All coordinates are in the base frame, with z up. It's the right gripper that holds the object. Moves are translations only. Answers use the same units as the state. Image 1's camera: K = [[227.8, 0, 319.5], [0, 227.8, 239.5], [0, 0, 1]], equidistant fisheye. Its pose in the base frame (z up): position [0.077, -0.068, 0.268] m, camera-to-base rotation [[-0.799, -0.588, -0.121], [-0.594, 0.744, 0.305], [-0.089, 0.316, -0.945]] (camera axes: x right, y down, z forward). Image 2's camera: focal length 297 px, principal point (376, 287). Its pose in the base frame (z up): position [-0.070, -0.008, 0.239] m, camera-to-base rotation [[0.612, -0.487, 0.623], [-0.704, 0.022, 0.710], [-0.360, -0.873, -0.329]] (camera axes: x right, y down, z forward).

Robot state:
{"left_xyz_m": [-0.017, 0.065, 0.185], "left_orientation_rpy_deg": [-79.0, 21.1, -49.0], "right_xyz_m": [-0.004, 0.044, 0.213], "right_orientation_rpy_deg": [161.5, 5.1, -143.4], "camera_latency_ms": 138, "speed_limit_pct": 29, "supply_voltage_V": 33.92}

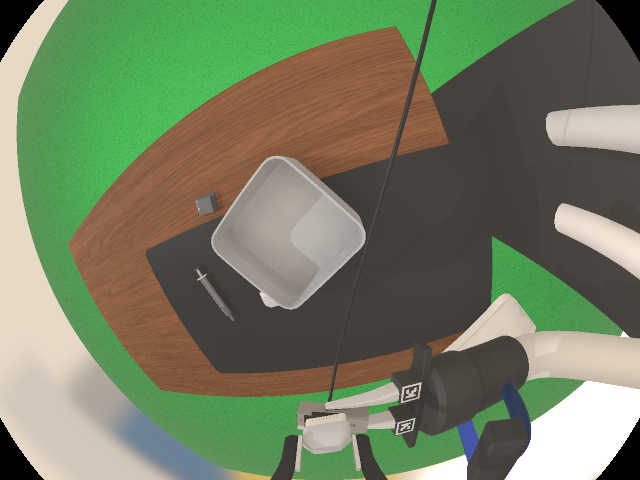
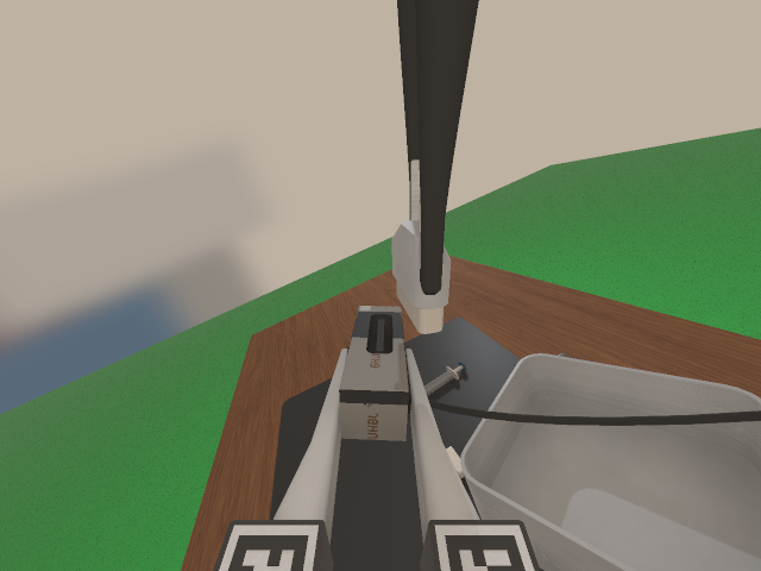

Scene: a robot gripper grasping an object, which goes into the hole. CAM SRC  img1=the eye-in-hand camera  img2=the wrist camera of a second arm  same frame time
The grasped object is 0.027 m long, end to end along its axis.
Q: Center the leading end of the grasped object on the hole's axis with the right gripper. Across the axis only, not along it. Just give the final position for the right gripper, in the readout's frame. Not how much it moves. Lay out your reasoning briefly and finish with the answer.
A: Now at [-0.004, 0.044, 0.213]
Move by [-0.006, 0.009, 0.004]
x: -0.004 - 0.006 = -0.010
y: 0.044 + 0.009 = 0.053
z: 0.213 + 0.004 = 0.217
Answer: [-0.010, 0.053, 0.217]

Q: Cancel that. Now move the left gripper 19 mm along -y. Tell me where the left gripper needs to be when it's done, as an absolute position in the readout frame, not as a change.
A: [-0.017, 0.046, 0.185]
